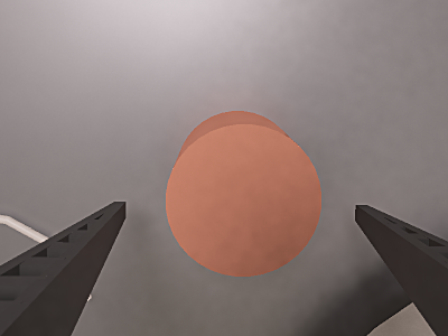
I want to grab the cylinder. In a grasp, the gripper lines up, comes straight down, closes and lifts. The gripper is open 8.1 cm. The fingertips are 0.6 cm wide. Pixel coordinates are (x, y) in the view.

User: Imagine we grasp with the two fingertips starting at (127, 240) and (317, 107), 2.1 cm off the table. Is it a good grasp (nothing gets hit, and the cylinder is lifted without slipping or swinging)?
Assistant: Yes
